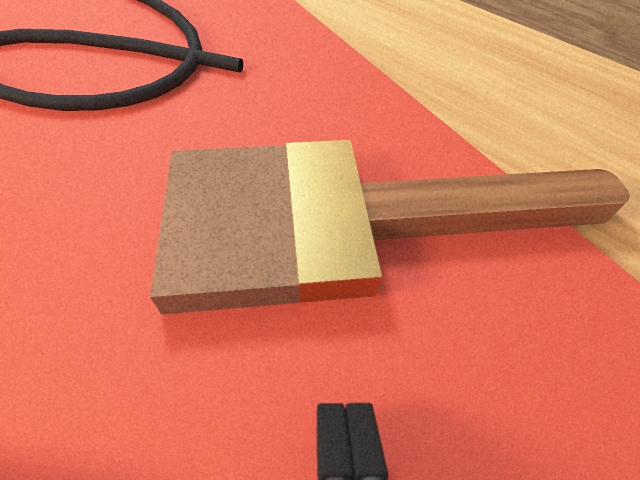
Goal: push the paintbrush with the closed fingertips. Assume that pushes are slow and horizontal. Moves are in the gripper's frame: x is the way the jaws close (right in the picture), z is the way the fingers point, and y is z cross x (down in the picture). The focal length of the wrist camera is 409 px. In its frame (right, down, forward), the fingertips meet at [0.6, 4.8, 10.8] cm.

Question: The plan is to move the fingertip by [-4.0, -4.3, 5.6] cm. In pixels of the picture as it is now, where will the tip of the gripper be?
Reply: [224, 215]

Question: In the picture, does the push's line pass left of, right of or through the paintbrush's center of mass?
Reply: Left of it

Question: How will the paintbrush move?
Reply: It slides, and turns clockwise by about 25° (seen from above).

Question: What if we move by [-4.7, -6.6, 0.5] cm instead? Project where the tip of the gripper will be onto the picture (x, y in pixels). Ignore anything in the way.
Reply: [144, 165]
